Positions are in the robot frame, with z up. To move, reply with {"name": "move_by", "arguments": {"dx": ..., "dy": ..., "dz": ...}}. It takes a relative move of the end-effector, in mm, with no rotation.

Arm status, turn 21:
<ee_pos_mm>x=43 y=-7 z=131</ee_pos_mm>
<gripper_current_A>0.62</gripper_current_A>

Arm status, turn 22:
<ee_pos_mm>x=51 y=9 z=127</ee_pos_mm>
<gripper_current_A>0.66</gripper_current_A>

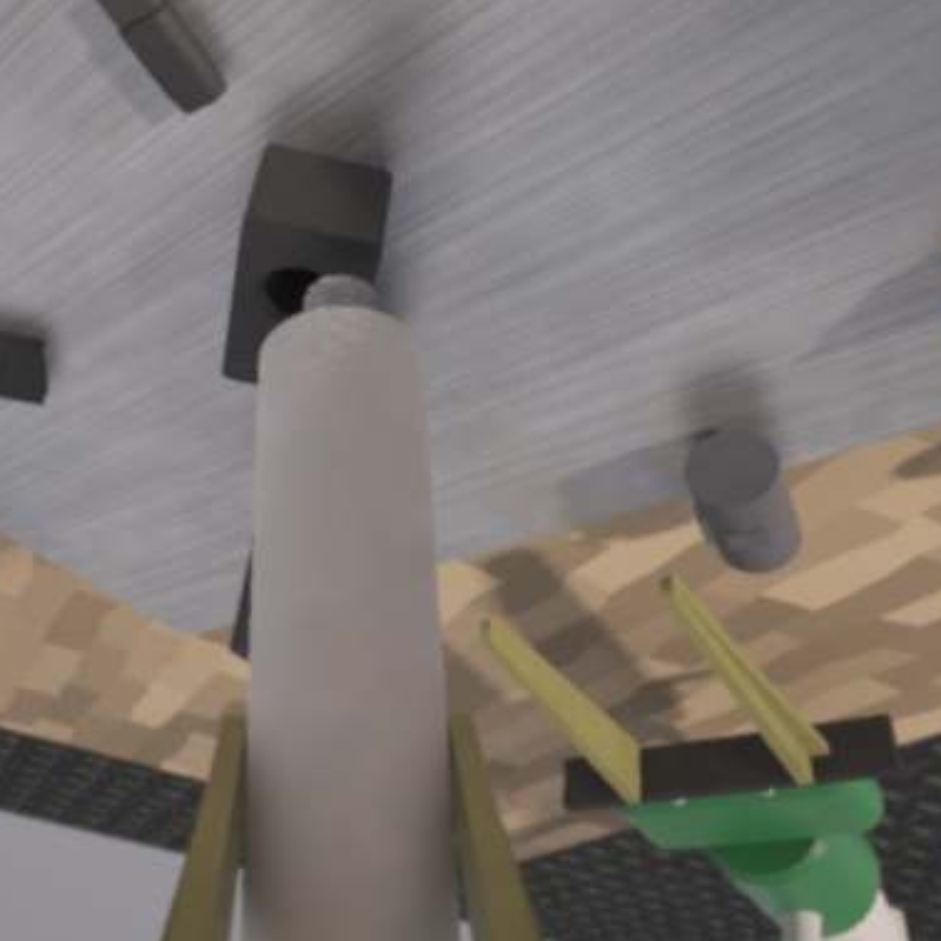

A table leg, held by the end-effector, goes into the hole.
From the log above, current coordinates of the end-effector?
x=51 y=9 z=127
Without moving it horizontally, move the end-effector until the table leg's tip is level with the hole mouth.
{"name": "move_by", "arguments": {"dx": 0, "dy": 0, "dz": -11}}
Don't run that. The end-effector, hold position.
{"name": "move_by", "arguments": {"dx": 0, "dy": 0, "dz": 0}}
